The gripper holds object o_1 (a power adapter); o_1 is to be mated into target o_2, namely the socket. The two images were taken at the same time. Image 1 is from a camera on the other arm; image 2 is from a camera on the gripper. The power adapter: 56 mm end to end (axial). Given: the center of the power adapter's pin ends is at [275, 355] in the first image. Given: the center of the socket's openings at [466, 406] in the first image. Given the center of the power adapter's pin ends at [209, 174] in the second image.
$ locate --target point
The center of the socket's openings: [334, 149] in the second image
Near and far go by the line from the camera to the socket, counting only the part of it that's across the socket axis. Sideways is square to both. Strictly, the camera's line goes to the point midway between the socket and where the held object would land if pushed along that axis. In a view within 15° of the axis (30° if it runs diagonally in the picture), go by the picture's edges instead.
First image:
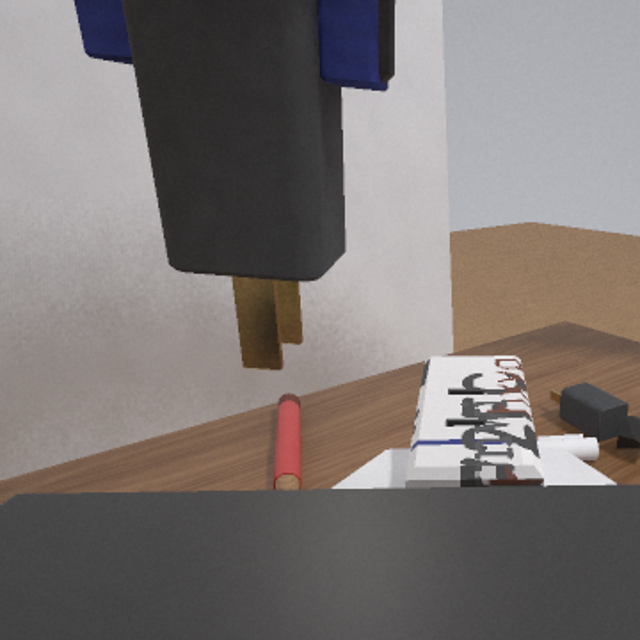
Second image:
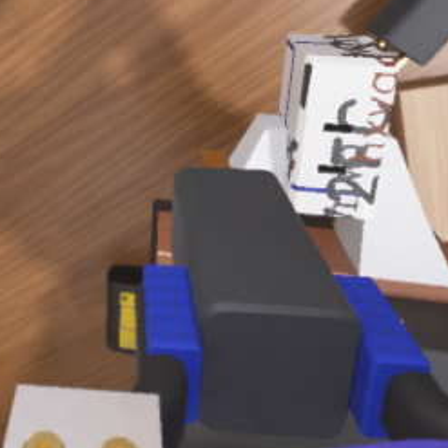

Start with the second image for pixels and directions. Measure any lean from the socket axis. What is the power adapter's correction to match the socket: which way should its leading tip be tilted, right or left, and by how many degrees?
Right, 6 degrees
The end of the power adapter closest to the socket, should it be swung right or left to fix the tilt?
It should be swung right.
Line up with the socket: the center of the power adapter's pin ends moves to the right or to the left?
right
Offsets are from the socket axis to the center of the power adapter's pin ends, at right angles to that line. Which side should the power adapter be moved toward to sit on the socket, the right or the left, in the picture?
right
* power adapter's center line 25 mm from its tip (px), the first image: [261, 207]
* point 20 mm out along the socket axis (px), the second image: [363, 192]
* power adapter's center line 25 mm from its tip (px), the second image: [230, 237]
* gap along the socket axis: 12.7 mm
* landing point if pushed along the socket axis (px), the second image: [206, 149]
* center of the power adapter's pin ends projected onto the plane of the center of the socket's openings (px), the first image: [288, 416]
